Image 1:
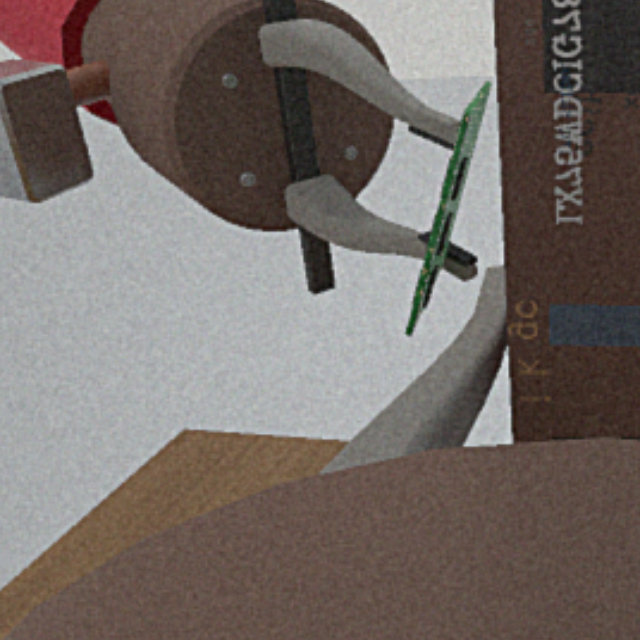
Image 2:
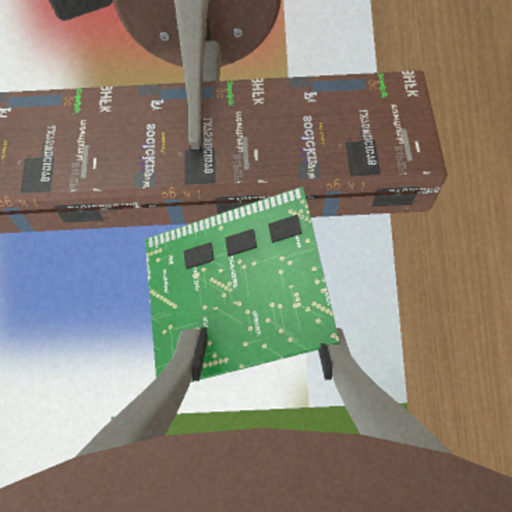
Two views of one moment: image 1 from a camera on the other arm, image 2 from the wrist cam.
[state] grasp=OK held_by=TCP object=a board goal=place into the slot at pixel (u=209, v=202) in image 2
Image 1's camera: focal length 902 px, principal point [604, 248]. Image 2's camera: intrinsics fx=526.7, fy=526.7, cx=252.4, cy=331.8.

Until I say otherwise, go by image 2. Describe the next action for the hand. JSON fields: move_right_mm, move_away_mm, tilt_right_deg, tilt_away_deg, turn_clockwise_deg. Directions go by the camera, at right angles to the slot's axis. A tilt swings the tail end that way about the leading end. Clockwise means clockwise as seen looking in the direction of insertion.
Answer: {"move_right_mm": -4.2, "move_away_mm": 34.0, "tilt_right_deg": -6, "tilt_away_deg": 2, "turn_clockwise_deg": 17}
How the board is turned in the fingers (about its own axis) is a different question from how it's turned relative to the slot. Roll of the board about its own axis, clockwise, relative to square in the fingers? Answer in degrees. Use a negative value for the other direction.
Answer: -17.1
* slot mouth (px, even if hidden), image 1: [584, 255]
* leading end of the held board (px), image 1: [436, 228]
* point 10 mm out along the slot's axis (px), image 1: [585, 234]
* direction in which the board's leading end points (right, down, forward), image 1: [0.03, 0.30, -0.95]
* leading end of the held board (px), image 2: [221, 214]
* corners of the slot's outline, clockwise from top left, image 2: [140, 204], [278, 197], [278, 200], [141, 207]
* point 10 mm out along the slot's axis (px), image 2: [210, 223]
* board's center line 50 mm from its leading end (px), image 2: [243, 359]
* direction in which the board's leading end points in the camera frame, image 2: [-0.15, -0.90, 0.40]
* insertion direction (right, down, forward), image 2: [-0.05, -0.93, 0.38]
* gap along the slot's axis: 29.3 mm
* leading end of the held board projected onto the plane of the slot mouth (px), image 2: [219, 141]
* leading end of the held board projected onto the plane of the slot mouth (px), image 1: [410, 285]
